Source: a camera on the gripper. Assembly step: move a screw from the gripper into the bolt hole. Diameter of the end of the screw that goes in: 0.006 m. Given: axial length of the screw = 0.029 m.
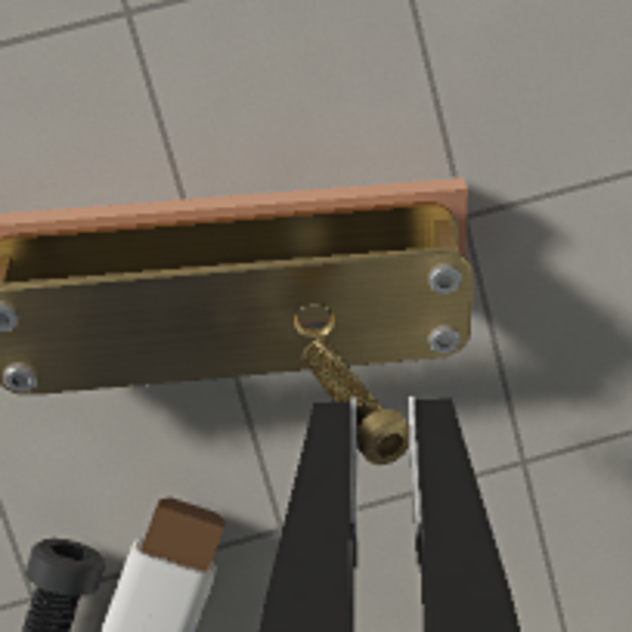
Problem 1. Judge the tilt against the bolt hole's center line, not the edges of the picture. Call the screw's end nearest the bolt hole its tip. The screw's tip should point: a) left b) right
b

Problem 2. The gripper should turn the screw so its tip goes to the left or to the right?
So the tip goes to the right.

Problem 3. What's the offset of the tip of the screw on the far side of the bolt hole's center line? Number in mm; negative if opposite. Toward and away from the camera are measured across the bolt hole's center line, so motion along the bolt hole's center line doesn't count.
-1.8

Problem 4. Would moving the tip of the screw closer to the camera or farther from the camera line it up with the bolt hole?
farther
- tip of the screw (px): (316, 352)
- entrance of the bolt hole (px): (314, 320)
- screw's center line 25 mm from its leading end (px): (379, 430)
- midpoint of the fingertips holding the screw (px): (383, 420)
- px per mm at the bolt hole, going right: 5.2
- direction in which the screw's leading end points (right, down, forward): [-0.48, -0.56, 0.67]
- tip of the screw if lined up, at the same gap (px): (318, 359)
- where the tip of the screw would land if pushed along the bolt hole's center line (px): (312, 313)
